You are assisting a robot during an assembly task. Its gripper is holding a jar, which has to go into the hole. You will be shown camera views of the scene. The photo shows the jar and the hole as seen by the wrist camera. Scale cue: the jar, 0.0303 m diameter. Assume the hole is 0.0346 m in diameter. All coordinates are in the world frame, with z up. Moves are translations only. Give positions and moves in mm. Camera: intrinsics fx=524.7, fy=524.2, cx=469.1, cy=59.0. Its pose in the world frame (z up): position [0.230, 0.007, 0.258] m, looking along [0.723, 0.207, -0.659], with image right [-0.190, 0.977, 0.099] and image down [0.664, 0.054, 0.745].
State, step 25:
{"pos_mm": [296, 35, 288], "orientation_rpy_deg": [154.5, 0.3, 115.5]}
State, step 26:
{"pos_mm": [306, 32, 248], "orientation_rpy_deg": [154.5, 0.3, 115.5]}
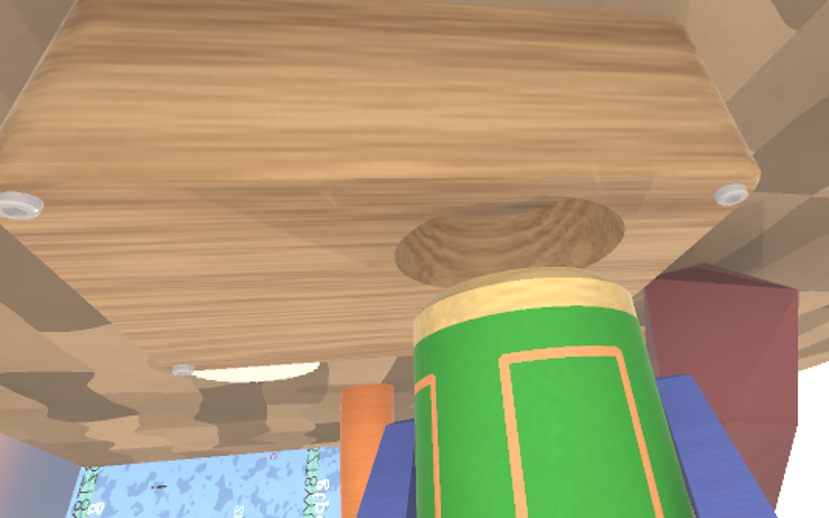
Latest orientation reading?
[154.5, 0.3, 115.5]

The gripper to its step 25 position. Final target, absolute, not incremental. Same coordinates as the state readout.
[296, 35, 288]

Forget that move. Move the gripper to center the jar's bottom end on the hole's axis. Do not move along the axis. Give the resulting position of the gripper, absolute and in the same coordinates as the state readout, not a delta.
[306, 32, 248]
